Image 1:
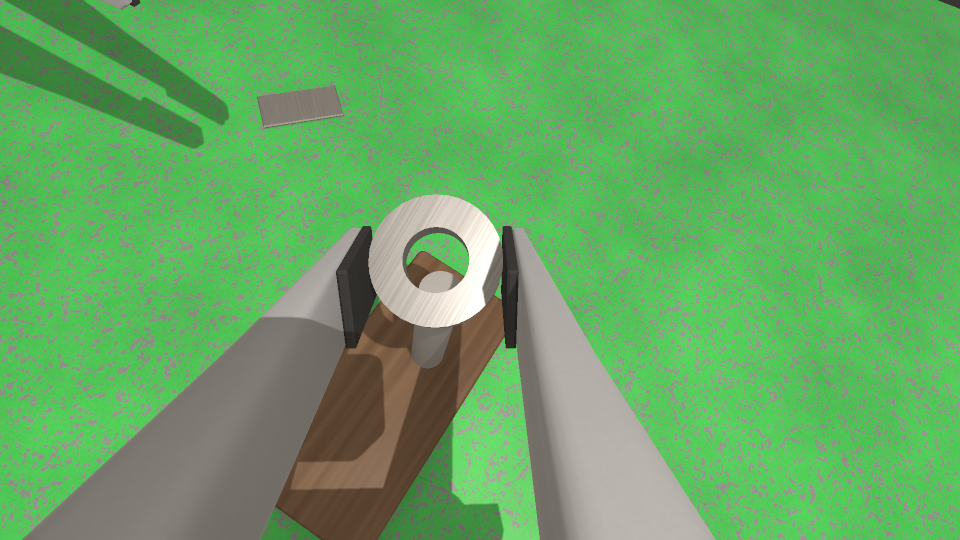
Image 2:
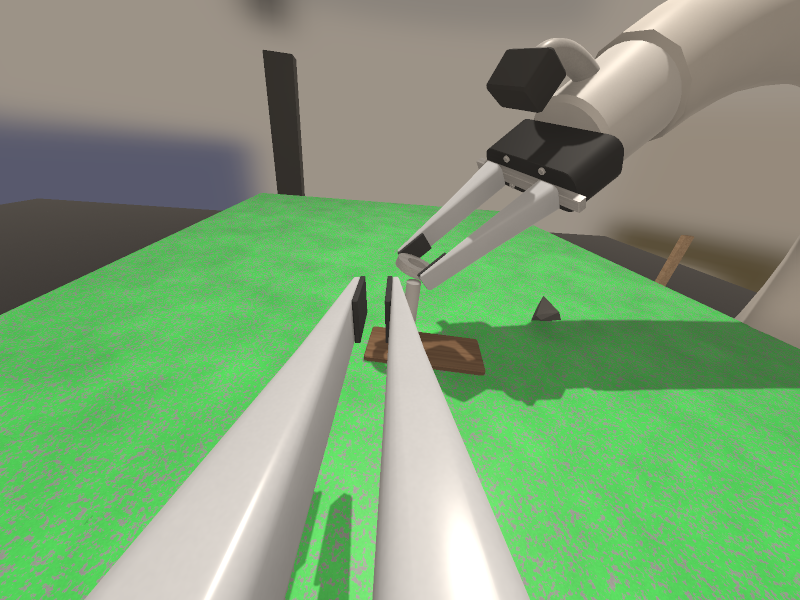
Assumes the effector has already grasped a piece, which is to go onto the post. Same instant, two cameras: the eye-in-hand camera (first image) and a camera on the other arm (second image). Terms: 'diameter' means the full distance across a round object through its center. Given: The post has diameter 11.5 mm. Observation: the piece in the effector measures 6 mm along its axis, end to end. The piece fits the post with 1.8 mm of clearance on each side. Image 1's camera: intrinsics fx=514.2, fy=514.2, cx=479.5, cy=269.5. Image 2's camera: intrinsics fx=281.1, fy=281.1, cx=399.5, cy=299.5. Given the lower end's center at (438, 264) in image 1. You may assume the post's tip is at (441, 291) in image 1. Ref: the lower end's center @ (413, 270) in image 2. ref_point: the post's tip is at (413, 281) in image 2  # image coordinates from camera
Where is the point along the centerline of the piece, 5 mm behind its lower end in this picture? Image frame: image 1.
(436, 260)
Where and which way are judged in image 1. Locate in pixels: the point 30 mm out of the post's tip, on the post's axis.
(453, 237)
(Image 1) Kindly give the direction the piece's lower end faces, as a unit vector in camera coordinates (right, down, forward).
[0.00, 0.15, 0.99]
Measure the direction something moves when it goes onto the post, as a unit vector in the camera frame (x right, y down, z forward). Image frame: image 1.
[-0.15, 0.40, 0.90]
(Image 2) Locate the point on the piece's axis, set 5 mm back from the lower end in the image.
(416, 264)
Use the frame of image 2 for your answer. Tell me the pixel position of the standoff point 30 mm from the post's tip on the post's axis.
(418, 244)
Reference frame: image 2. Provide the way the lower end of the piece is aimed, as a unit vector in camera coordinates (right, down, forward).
[-0.39, 0.81, 0.44]
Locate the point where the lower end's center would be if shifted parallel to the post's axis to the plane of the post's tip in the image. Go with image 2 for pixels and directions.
(411, 283)
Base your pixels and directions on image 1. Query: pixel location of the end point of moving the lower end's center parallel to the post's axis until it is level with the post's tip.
(434, 281)
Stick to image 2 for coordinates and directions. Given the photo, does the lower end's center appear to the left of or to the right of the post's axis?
Left
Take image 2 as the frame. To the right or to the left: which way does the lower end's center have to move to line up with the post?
Right
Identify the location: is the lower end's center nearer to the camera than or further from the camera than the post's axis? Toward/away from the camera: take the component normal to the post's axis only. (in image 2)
Nearer
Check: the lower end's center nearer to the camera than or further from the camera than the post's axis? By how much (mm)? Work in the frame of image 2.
3 mm nearer
